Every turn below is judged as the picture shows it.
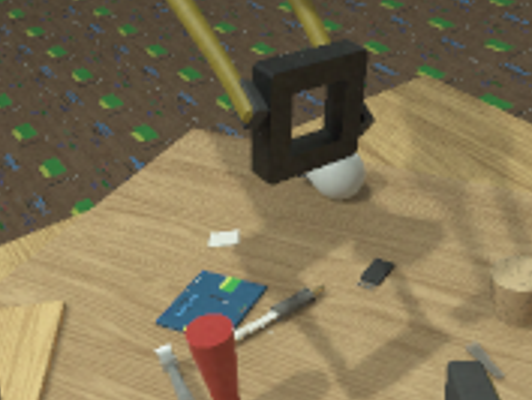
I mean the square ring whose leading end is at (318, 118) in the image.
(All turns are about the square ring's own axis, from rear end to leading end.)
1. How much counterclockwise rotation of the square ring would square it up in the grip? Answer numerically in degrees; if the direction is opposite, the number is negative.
-19
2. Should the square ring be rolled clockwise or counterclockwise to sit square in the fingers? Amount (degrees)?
19° clockwise
